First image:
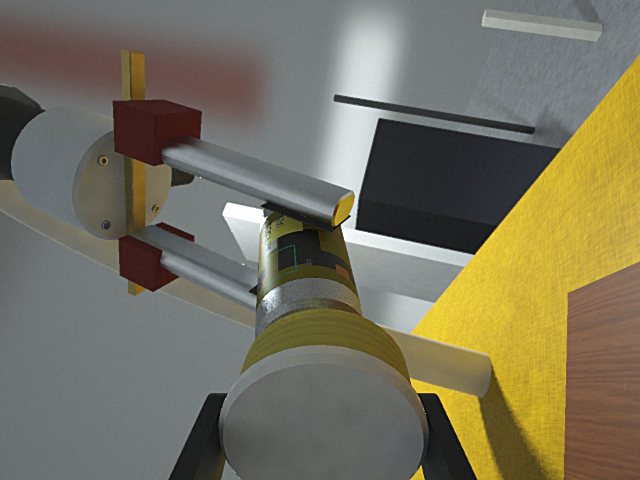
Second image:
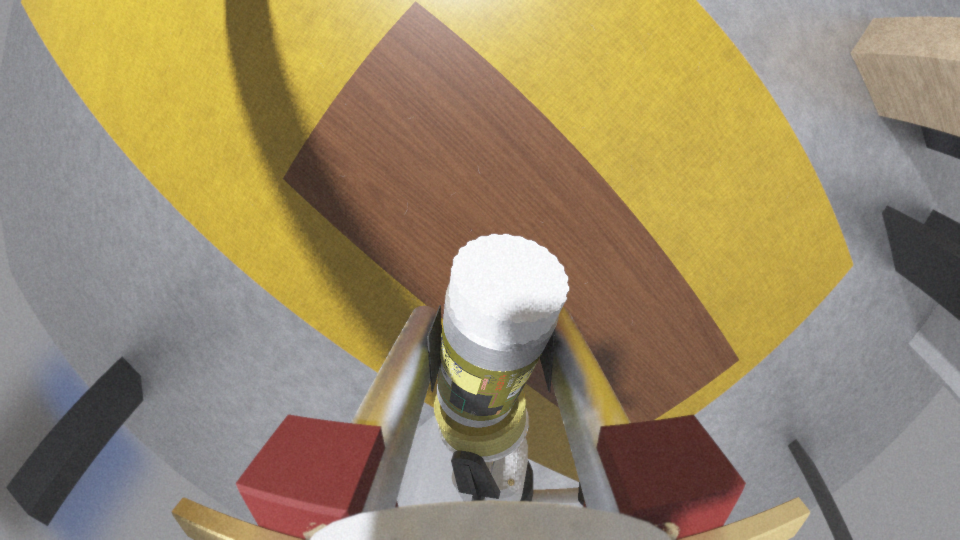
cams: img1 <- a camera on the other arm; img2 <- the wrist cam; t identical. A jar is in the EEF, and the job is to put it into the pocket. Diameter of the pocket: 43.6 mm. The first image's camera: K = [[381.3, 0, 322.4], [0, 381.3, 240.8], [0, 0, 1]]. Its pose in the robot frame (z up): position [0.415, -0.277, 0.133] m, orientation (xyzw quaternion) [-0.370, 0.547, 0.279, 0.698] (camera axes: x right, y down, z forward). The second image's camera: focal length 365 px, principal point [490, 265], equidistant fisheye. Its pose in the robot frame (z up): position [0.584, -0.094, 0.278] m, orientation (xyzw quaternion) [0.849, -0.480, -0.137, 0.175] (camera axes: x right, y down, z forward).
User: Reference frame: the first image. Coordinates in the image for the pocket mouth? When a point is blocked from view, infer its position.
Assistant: [325, 379]
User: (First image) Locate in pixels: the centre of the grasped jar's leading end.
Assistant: [311, 341]
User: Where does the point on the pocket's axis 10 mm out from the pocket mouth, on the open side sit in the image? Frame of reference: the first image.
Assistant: [325, 358]
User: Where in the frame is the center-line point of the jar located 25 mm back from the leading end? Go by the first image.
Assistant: [306, 291]
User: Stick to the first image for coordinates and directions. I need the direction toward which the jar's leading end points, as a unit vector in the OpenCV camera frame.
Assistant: [0.10, 0.60, -0.79]
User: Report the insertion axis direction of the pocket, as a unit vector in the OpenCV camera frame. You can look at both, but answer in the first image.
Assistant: [-0.03, 0.36, -0.93]
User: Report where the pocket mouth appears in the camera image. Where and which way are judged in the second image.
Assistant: [479, 402]
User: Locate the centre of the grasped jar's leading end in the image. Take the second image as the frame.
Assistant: [475, 392]
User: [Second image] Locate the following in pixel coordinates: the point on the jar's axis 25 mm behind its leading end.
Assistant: [482, 369]
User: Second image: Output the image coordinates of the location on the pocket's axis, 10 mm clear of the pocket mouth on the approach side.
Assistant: [476, 391]
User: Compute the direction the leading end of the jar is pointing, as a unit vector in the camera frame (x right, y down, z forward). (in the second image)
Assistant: [-0.16, 0.69, 0.70]
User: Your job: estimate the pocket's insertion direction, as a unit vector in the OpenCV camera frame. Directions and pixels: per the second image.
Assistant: [0.09, 0.82, 0.56]
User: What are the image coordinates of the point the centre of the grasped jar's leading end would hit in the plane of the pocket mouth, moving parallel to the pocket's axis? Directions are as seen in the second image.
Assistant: [479, 410]
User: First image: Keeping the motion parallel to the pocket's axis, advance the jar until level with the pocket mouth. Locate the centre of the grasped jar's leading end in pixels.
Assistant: [308, 374]
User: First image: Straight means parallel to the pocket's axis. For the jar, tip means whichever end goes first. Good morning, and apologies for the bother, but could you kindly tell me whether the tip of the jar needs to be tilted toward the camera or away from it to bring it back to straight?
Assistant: Toward
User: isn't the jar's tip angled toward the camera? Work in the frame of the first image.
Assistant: no
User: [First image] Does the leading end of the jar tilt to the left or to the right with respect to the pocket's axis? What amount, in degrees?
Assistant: right, 9°
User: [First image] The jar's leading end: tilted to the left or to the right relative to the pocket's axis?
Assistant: right
